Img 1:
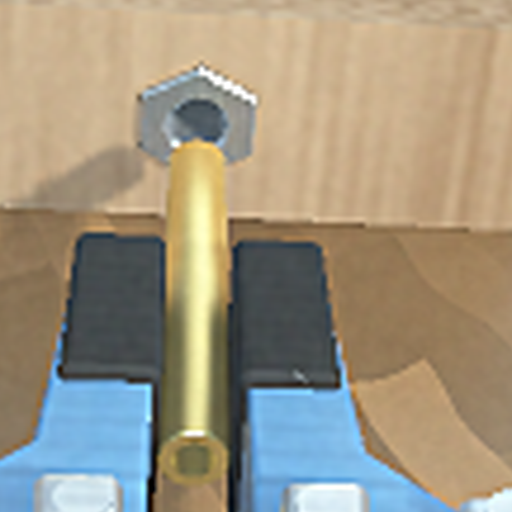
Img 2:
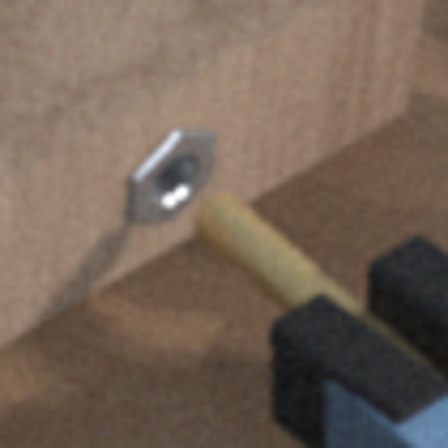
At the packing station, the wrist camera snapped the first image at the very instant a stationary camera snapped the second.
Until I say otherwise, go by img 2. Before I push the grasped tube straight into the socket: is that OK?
Yes. It's lined up and straight, so guide it straight in.
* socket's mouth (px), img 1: (197, 126)
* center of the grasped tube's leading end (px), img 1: (196, 164)
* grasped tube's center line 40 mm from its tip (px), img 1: (194, 413)
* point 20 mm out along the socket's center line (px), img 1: (196, 229)
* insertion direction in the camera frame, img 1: [-0.02, -0.43, 0.90]
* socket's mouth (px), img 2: (175, 179)
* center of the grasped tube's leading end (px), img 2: (213, 213)
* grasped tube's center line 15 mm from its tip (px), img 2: (290, 280)
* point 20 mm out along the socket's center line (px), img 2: (276, 267)
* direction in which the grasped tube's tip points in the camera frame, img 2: [-0.61, -0.61, 0.51]
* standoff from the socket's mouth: 7.7 mm
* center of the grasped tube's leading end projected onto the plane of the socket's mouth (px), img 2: (175, 179)
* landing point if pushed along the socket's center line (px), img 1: (197, 127)
